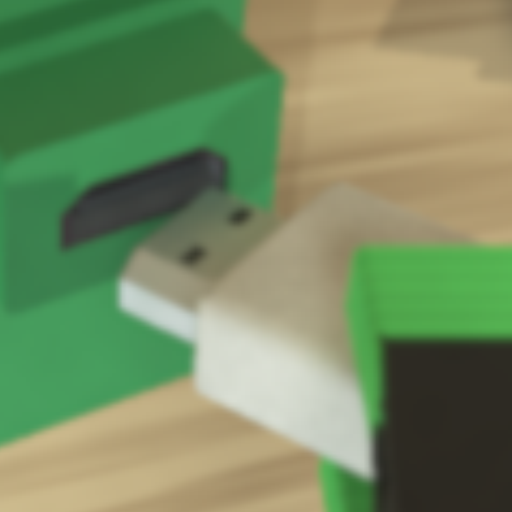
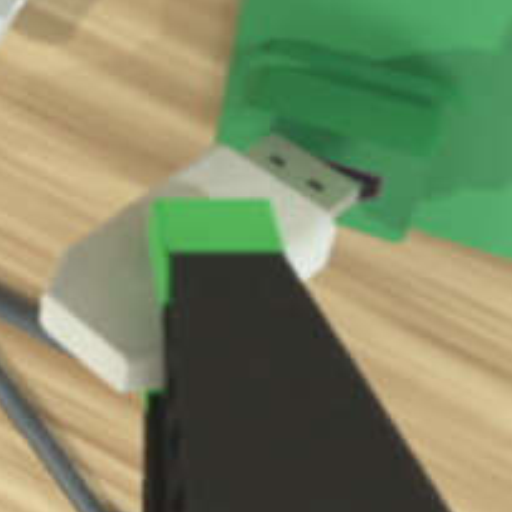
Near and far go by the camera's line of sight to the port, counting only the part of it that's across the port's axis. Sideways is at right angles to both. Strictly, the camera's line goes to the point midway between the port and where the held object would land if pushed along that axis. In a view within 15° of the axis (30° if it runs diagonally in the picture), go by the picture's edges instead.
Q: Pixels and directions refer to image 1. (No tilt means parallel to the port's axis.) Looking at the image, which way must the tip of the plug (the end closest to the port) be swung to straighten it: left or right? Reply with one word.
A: right
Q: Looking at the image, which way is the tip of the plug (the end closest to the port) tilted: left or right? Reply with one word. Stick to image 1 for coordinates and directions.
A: left
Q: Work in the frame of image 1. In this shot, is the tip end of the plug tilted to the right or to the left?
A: It's tilted to the left.
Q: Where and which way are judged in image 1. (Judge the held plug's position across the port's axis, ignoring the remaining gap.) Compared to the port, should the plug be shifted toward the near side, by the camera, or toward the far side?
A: Toward the near side, 3 mm.
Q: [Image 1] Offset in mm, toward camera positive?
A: -3 mm
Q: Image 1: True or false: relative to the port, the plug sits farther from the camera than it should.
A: True
